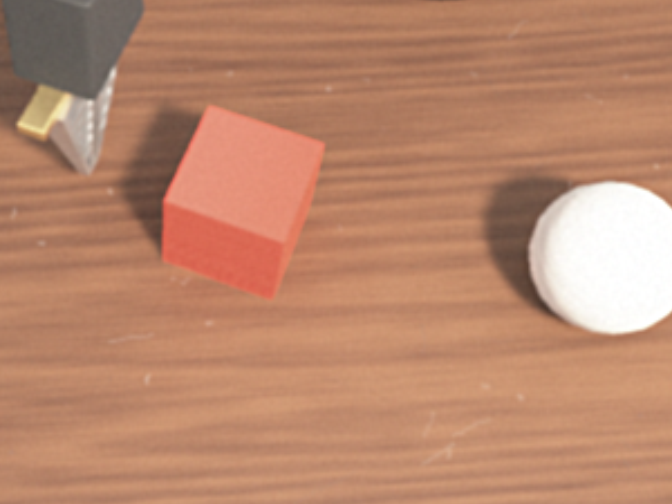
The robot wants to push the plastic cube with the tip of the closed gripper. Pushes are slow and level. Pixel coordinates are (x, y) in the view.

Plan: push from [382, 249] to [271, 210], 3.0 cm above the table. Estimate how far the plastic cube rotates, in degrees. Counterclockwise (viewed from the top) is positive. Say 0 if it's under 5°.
0
